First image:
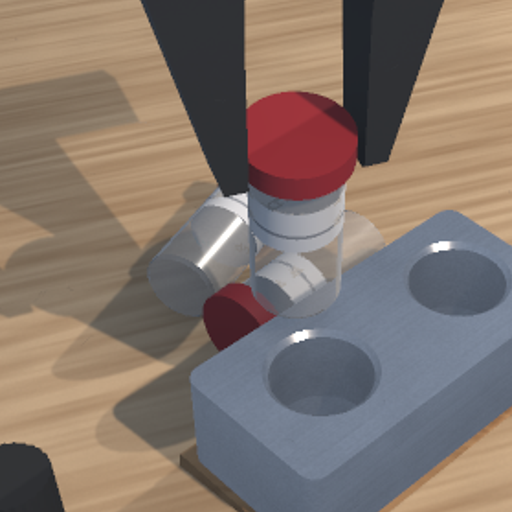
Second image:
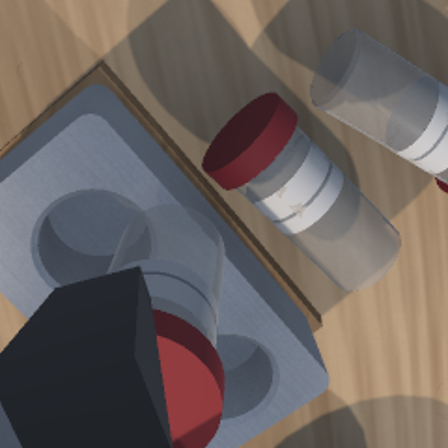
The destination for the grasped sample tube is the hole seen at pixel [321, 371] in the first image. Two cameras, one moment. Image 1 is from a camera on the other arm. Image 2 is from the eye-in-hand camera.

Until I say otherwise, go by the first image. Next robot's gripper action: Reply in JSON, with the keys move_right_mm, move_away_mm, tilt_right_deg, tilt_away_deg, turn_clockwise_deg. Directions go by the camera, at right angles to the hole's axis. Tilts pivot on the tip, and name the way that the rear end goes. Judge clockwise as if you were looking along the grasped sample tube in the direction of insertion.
{"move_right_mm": 5.8, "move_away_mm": -16.3, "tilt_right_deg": -1, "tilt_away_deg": 9, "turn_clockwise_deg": 0}
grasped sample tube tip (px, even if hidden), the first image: (295, 285)
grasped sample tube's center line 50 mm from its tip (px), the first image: (296, 135)
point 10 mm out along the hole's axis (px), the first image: (321, 340)
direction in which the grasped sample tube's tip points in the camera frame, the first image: [-0.10, 0.63, 0.77]
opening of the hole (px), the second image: (94, 248)
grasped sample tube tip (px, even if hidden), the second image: (172, 250)
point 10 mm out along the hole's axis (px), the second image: (91, 269)
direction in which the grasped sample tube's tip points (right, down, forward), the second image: [0.19, -0.36, 0.91]
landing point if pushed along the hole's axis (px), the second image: (170, 226)
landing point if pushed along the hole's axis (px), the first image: (296, 322)

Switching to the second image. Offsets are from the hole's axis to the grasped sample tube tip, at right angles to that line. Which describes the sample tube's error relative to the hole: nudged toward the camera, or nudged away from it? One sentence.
It's nudged toward the camera.
